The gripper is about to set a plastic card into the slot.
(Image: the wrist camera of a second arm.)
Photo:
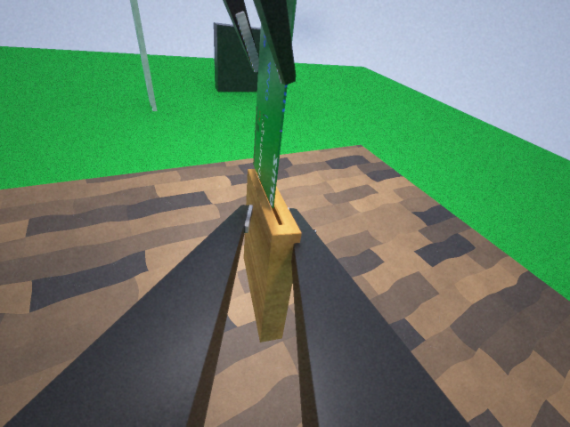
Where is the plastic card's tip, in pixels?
(261, 182)
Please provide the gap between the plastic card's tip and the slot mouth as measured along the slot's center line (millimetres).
1.6 mm
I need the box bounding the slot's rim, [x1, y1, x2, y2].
[257, 173, 282, 223]
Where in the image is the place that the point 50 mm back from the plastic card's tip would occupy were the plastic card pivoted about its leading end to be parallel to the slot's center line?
(269, 78)
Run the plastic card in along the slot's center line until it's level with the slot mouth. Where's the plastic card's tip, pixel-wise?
(261, 185)
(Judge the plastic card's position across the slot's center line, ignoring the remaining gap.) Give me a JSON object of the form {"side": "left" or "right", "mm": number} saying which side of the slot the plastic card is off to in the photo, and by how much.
{"side": "left", "mm": 3.6}
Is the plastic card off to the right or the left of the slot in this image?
The left
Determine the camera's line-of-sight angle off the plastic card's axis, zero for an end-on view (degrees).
66 deg
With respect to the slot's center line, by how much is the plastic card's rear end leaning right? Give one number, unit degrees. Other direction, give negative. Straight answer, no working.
0
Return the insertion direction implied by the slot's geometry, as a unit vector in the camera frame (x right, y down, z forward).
[-0.12, 0.85, 0.51]
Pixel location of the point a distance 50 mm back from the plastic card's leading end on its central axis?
(269, 78)
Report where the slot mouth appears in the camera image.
(267, 194)
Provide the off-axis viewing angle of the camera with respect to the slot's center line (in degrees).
63 deg
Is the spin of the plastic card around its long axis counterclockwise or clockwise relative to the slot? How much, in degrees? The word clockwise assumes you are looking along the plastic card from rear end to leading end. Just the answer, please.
0 deg
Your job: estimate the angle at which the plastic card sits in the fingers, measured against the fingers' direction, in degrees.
25 deg
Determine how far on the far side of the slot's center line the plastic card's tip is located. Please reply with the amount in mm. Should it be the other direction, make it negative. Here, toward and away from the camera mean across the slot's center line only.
9.3
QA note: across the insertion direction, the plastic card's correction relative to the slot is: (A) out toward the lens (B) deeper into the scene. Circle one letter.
A
